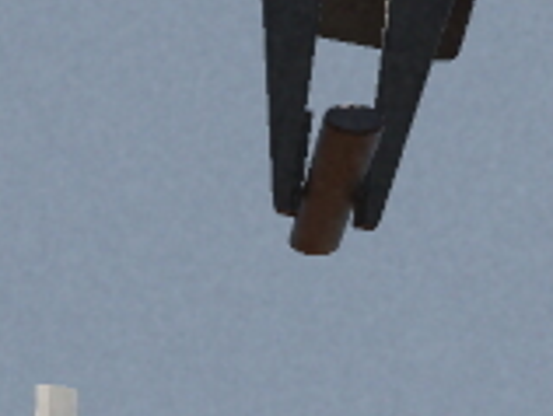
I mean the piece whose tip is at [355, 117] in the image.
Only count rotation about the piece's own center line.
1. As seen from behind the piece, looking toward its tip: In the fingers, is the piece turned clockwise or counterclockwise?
clockwise
